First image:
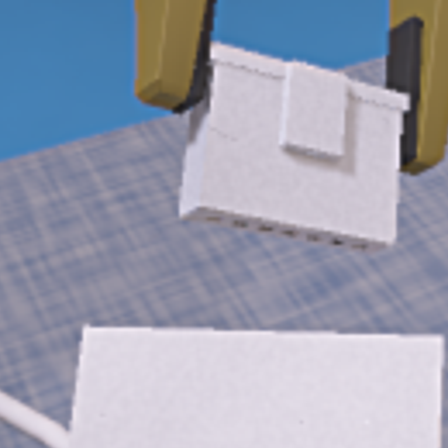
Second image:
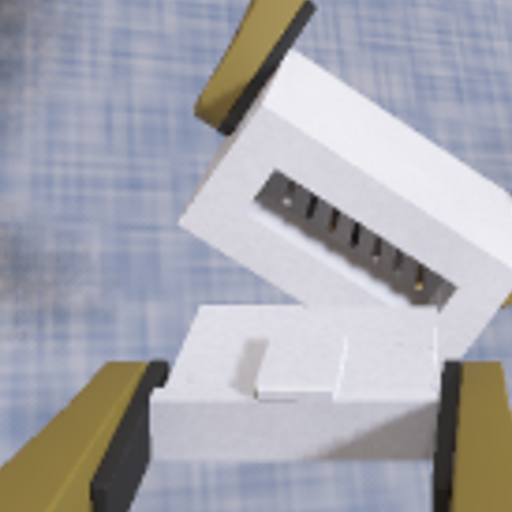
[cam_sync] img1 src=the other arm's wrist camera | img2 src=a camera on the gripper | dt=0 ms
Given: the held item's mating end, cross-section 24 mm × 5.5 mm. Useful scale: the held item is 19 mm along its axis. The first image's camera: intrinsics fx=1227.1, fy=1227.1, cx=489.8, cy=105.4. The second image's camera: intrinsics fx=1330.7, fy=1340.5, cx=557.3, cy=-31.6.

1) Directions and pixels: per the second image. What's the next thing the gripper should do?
Roll the held item 34° clockwise, as seen from its rear end. Shift the held item 2 mm right and 4 mm towards the camera. Then slide it straight in.

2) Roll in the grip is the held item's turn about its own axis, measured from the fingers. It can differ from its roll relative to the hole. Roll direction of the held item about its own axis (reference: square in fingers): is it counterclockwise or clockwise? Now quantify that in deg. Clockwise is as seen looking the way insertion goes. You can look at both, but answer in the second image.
1° clockwise

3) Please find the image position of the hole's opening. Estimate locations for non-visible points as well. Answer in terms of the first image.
(275, 343)

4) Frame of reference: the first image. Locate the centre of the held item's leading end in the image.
(290, 233)

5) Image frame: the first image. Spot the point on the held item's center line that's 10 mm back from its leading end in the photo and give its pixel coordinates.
(297, 148)

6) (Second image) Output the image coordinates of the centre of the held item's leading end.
(320, 329)

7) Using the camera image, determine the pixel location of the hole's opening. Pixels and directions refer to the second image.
(352, 250)

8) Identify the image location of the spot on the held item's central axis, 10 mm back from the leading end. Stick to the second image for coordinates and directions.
(307, 380)

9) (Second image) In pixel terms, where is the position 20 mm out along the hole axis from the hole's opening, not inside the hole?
(336, 333)

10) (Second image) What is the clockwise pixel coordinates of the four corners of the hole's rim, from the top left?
(275, 168), (458, 287), (427, 329), (243, 212)

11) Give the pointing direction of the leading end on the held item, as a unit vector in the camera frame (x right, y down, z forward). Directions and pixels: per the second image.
[-0.06, -0.22, 0.97]

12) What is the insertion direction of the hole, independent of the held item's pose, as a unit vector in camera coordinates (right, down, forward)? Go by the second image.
[-0.07, -0.20, 0.98]

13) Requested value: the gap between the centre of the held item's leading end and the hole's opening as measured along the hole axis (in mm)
13

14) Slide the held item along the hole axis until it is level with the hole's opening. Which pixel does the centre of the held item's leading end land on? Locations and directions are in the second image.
(332, 276)

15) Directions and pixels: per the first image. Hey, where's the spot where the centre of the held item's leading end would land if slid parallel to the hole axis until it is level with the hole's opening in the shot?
(281, 349)

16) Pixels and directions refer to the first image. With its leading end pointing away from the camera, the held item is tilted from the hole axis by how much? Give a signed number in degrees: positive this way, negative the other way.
-2

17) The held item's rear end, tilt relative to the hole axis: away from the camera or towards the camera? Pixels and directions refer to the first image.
Away
